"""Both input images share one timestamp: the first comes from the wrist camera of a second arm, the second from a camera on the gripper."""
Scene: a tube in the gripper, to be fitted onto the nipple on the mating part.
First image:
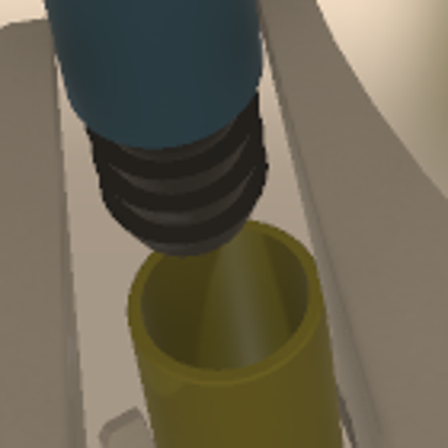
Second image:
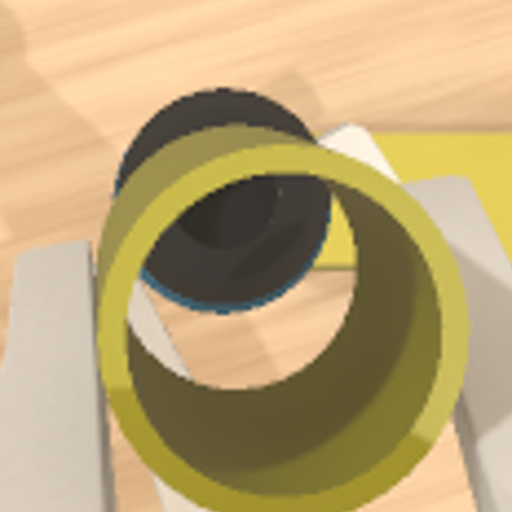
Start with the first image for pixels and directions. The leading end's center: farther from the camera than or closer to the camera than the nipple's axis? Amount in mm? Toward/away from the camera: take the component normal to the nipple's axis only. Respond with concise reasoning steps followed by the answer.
Leading end at (224, 296), nipple at (188, 199)
Gap along the axis ≈ 9.7 mm
Pushed straight on, it lands at (215, 240)
Its miss has a component of 45.7 px closer to the camera
Scale that way ≈ 8.48 px/mm
Offset = 45.7 / 8.48 = 5.4 mm
So: 5.4 mm closer
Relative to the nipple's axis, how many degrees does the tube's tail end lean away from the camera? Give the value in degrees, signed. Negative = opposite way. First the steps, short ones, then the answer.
Leading end at (224, 296)
20 mm back along its center line: (245, 416)
If it were straight, that would be at (242, 399)
The difference has a component of 17.7 px closer to the camera
At about 8.64 px/mm, that's 17.7 / 8.64 = 2.0 mm
Its tail end leans asin(2.0 / 20) = 6° that way, so its leading end points farther from the camera
So: -6
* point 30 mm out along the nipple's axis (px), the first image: (218, 360)
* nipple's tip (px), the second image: (224, 193)
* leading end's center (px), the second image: (237, 266)
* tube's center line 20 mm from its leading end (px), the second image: (256, 293)
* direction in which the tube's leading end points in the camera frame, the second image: [-0.10, 0.16, 0.98]
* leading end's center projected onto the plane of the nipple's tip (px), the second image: (235, 267)
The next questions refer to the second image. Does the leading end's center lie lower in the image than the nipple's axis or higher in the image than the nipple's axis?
lower
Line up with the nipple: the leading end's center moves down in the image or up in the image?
up
